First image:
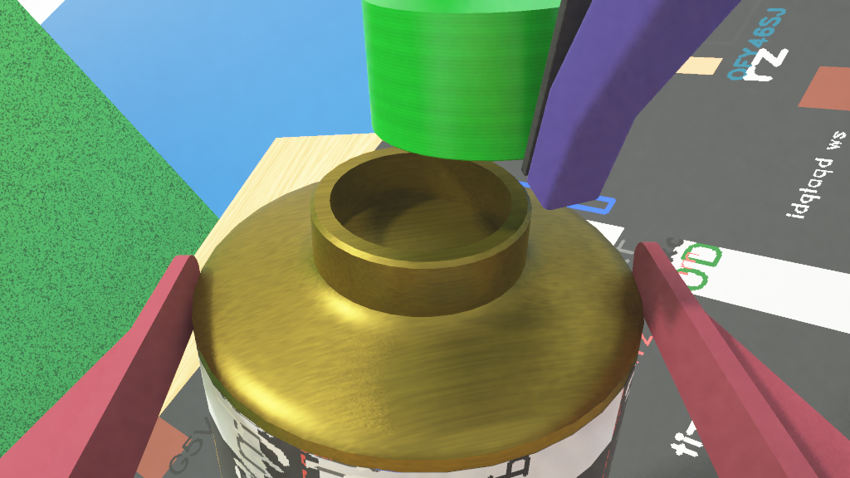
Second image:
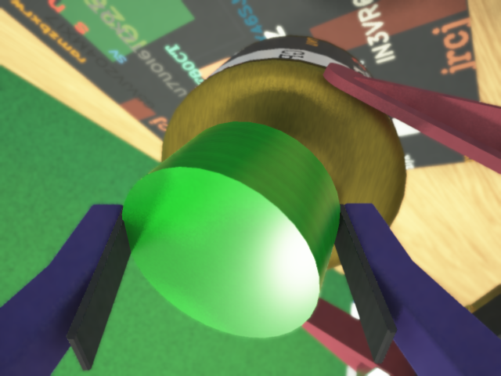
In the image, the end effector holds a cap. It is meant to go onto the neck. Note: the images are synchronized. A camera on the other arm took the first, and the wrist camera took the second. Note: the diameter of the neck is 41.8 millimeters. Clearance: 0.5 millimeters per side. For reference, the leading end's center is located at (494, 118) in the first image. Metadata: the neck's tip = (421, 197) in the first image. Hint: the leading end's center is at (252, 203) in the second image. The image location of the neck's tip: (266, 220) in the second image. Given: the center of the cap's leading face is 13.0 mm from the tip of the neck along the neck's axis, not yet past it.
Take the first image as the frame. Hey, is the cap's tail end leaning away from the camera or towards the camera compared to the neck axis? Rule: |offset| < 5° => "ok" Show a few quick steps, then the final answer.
Leading end at (494, 118)
20 mm back along its center line: (492, 8)
If it were straight, that would be at (502, 13)
The difference has a component of 6.4 px away from the camera
At about 2.02 px/mm, that's 6.4 / 2.02 = 3.2 mm
Its tail end leans asin(3.2 / 20) = 9° that way, so its leading end points towards the camera
So: away
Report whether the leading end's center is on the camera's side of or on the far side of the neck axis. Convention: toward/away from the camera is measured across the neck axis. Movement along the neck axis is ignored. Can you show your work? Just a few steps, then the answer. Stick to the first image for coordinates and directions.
The first image: leading end at (494, 118), neck at (421, 197)
The second image: leading end at (252, 203), neck at (266, 220)
Let g be the gap along the axis, d the offset away from the first image's camera, and s the offset to the right in the first image
s ≈ 12.9 mm
In the first image it looks 15.2 mm out along the axis: 0.84 g + 0.54 d - 0.03 s = 15.2
In the second image it looks -4.7 mm across the axis (right is positive): -0.96 d + 0.28 s = -4.7
Solving: g = 13.0 mm, d = 8.7 mm
So: far side
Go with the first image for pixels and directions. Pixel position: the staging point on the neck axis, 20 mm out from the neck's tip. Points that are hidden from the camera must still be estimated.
(423, 100)
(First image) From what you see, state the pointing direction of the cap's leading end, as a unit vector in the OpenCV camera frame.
[0.05, 0.90, 0.44]
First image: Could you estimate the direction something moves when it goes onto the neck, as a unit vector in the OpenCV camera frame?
[-0.02, 0.81, 0.58]
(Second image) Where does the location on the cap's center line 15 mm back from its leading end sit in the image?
(229, 238)
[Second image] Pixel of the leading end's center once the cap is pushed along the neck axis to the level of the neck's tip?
(261, 178)
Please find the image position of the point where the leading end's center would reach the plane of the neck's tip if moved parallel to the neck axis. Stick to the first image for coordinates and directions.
(489, 177)
